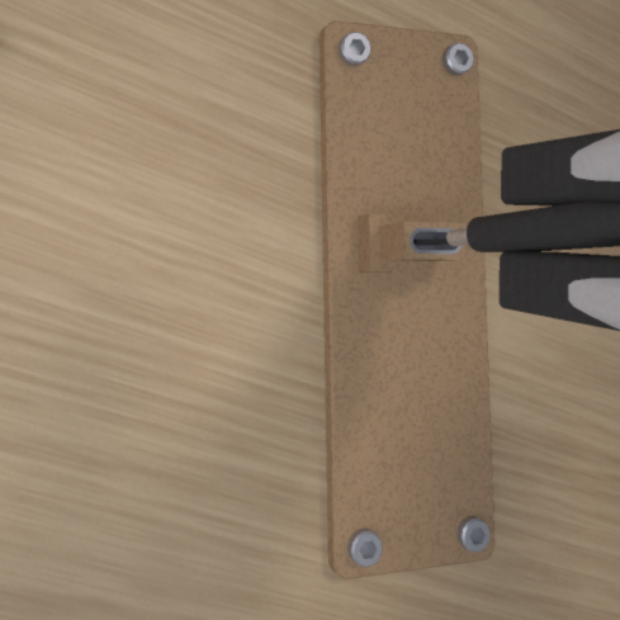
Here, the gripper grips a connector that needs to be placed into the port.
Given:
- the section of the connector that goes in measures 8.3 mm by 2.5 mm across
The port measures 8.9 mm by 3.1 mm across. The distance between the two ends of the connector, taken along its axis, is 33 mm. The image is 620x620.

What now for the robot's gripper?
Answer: It's lined up and straight, so slide it straight in.
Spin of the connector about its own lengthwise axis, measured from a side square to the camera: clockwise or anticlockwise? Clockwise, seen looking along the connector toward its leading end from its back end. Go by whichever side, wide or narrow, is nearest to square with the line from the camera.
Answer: clockwise
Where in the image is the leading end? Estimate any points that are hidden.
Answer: [468, 238]
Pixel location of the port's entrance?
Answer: [436, 240]
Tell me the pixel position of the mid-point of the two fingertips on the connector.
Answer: [527, 228]
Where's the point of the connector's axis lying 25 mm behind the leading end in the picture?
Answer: [599, 224]
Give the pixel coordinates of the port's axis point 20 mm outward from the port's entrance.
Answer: [521, 233]
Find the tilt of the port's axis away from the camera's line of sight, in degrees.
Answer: 34.9°
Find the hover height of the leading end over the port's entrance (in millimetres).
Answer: 8.0 mm
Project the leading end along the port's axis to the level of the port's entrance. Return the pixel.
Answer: [437, 240]
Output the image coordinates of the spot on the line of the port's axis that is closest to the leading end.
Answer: [466, 238]
